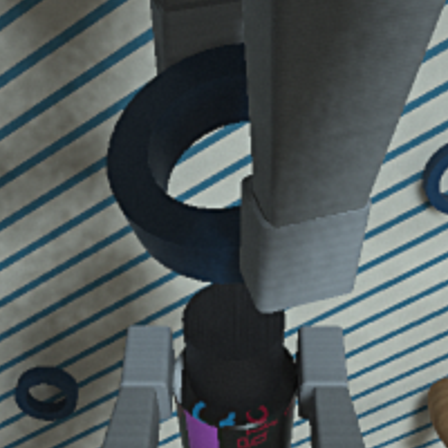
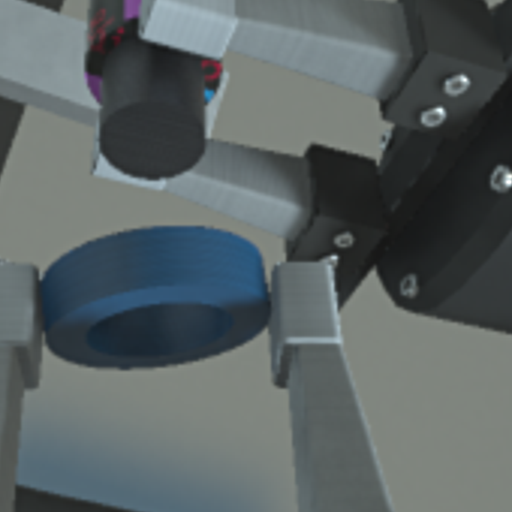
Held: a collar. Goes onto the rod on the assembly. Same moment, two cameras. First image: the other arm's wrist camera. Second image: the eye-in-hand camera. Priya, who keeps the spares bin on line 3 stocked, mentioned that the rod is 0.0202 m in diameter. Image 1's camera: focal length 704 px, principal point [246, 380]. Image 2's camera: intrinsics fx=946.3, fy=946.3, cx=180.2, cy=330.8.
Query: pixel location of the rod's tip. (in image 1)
[233, 318]

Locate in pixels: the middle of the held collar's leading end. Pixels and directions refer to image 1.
[241, 182]

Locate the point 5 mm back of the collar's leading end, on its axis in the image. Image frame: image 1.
[234, 160]

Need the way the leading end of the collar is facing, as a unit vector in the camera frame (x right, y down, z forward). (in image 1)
[0.20, 0.38, 0.90]

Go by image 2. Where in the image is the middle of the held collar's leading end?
[152, 276]

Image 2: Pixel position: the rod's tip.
[152, 142]

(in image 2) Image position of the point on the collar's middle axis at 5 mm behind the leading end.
[156, 304]

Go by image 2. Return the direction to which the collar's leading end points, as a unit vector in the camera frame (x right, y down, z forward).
[-0.13, -0.93, 0.35]

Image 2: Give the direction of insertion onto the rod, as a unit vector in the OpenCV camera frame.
[-0.01, -0.82, 0.57]

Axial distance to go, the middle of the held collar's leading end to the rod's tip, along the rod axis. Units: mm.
33.0 mm

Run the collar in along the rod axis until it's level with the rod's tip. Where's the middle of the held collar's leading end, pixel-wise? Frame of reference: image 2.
[153, 135]

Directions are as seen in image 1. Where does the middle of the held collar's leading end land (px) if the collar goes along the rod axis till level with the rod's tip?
[242, 317]

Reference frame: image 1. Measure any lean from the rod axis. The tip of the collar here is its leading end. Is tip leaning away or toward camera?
away

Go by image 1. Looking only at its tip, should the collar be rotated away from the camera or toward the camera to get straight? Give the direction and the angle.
Toward the camera, 11°

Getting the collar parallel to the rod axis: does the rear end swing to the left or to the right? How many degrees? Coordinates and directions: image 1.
right, 11°

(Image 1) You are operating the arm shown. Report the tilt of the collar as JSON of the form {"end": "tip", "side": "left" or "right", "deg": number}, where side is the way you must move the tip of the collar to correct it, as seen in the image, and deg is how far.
{"end": "tip", "side": "left", "deg": 11}

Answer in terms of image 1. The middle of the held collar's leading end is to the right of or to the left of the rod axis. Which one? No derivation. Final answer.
right

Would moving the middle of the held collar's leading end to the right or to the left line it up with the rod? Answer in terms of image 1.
left
